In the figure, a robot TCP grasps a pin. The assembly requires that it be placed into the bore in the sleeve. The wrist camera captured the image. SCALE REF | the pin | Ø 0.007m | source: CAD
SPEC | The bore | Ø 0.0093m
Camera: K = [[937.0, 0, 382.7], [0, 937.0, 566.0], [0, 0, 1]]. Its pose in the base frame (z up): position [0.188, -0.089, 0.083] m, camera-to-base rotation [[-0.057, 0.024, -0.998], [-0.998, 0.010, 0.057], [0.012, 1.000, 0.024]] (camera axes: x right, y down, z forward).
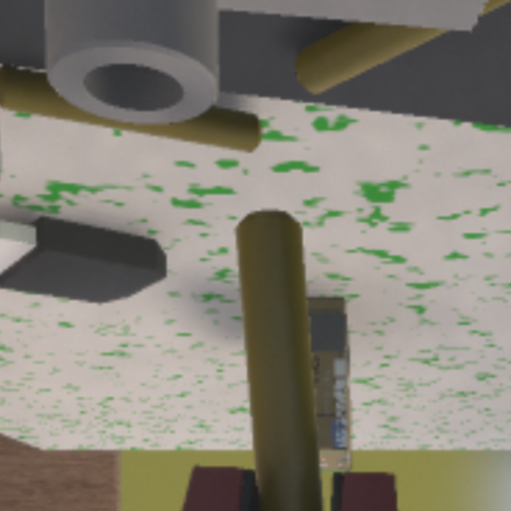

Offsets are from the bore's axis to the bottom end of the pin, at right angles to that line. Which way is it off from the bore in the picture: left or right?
Right
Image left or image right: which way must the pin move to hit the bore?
Image left
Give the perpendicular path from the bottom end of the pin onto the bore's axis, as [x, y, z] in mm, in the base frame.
[9.0, 11.1, 0.0]
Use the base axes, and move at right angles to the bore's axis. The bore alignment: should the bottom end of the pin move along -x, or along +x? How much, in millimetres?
9.0 mm +x
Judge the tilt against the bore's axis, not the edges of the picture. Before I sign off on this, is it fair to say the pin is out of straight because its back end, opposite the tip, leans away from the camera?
Yes
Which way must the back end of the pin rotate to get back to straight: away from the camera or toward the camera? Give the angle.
Toward the camera, 3°
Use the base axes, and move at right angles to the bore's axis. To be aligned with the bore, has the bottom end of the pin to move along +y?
Yes
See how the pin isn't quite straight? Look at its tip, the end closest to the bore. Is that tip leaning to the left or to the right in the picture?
Left
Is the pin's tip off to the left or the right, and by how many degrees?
The left, 4°
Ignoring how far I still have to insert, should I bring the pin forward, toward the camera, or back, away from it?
I should bring it forward.
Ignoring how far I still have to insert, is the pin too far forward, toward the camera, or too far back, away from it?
It's too far back.
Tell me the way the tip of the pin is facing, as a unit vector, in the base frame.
[0.07, 0.06, -1.00]
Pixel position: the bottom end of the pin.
[267, 216]
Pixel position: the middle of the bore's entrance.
[134, 88]
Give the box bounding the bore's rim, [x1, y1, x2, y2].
[83, 63, 183, 111]
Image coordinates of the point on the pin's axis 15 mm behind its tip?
[279, 361]
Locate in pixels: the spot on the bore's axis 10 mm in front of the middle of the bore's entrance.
[136, 193]
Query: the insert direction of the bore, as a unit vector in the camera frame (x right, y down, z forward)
[-0.01, -1.00, -0.02]
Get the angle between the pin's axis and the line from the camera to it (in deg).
74
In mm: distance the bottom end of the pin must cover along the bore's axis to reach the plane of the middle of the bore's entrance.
9.4 mm
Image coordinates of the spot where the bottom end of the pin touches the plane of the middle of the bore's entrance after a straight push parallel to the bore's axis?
[266, 125]
